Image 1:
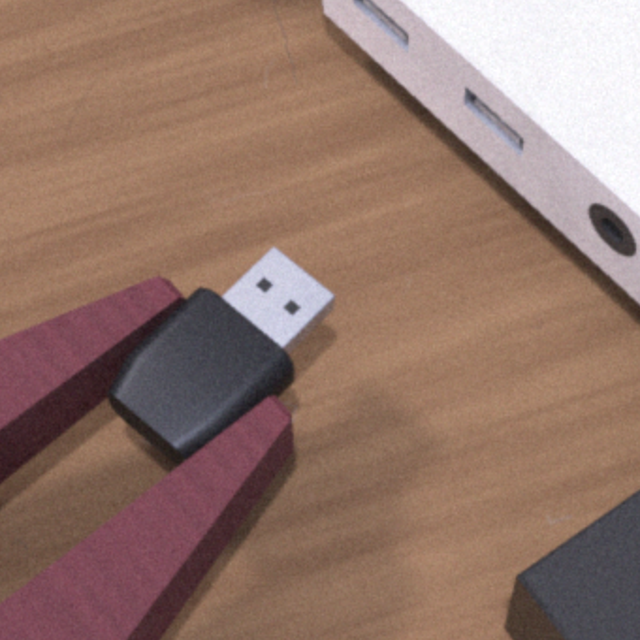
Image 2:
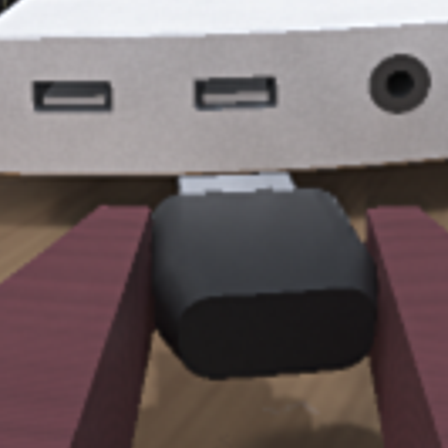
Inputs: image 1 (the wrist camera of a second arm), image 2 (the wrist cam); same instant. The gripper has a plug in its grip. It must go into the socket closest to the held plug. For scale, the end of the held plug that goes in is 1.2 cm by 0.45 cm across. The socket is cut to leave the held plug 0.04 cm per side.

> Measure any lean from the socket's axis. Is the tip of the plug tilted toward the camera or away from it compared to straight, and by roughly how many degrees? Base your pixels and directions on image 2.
Away from the camera, 3°
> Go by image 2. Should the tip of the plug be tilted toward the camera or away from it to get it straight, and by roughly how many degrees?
Toward the camera, 3°
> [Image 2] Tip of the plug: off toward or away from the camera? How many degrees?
Away, 3°
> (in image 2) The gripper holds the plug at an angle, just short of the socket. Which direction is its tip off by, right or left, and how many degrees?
Left, 6 degrees
